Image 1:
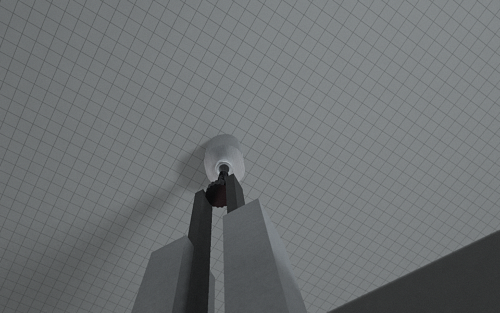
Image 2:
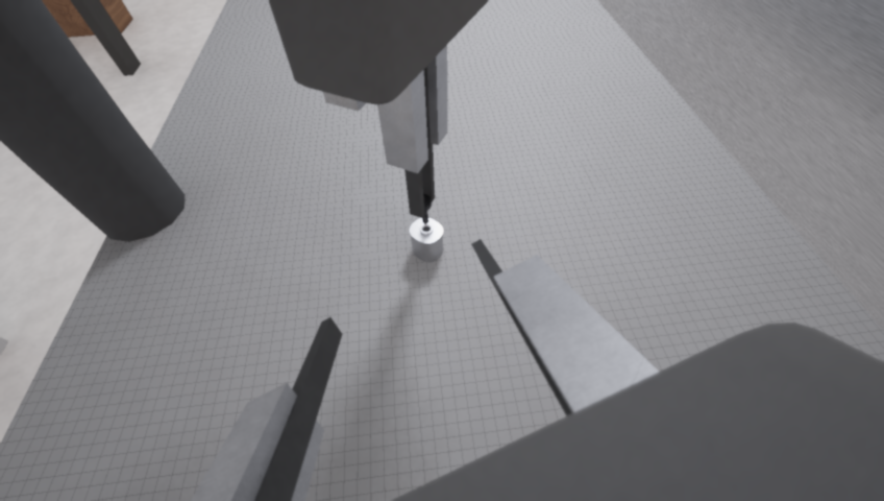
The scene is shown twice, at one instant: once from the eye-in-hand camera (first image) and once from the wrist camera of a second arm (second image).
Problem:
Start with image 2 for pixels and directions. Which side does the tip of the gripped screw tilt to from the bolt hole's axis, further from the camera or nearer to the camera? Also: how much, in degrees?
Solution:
Further, 5.3 degrees
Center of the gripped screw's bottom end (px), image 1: (223, 174)
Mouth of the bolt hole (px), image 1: (223, 169)
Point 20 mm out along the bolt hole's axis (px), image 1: (223, 182)
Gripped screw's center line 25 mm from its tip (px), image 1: (219, 193)
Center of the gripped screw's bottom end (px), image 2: (425, 221)
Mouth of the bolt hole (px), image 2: (426, 228)
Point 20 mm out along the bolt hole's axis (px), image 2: (425, 212)
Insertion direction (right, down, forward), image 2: [0.02, 0.59, 0.80]
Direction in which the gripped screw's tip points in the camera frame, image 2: [0.06, 0.51, 0.86]
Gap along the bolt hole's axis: 8.4 mm
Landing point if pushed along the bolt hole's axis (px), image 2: (426, 228)
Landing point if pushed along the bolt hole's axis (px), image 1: (223, 169)

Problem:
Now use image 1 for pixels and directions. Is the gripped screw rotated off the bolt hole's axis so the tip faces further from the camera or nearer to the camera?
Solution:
Nearer

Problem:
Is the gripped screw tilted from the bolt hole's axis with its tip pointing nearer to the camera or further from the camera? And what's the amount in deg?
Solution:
Nearer, 3.1 degrees
